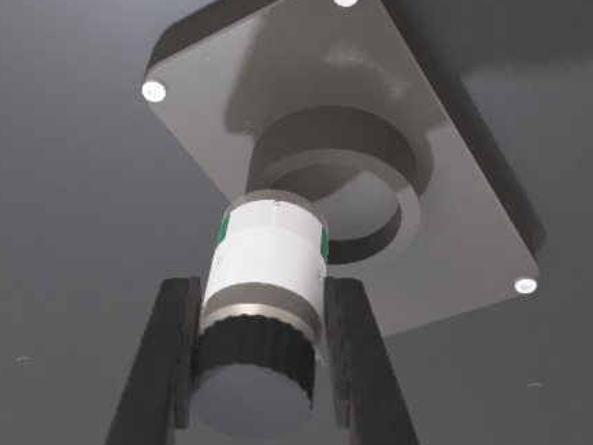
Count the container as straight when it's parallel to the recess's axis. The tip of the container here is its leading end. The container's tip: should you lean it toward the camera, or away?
toward
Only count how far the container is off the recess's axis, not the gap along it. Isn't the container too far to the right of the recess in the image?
No
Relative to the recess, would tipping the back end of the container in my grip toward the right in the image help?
Yes
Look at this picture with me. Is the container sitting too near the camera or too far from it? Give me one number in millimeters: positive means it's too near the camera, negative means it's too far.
+6 mm
